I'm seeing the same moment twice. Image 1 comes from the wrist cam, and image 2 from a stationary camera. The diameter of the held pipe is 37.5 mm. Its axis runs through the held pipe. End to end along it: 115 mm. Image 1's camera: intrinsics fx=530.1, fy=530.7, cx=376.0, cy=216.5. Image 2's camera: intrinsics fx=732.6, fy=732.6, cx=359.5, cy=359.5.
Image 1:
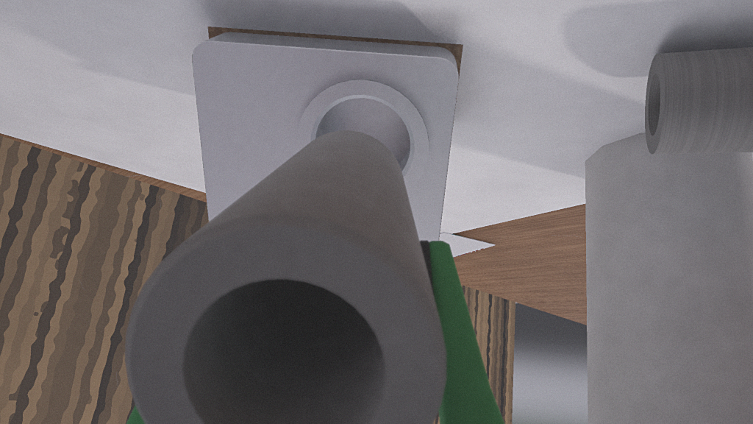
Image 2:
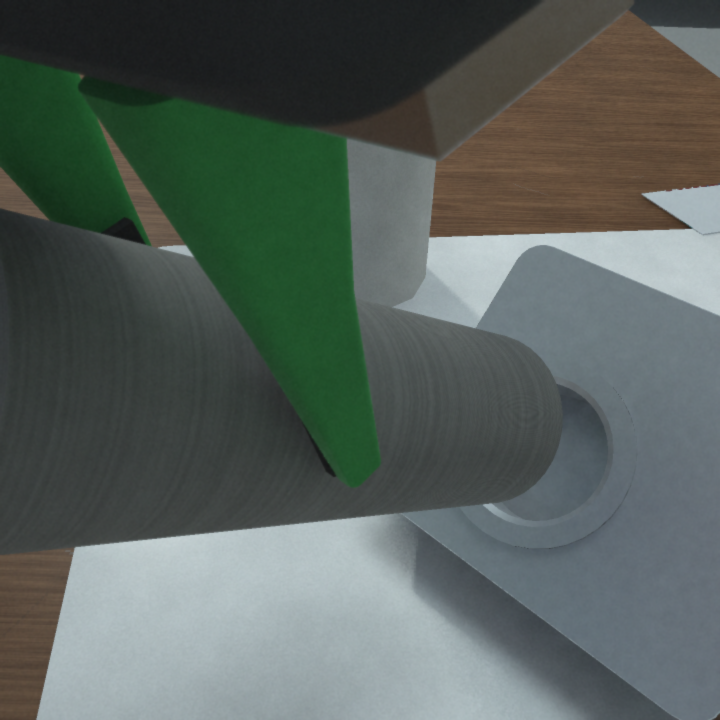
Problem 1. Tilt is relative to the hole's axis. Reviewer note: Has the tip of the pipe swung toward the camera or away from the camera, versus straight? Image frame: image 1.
The tip has swung 14° away from the camera.
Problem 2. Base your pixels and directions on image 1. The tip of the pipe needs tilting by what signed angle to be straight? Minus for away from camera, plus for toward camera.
+14°
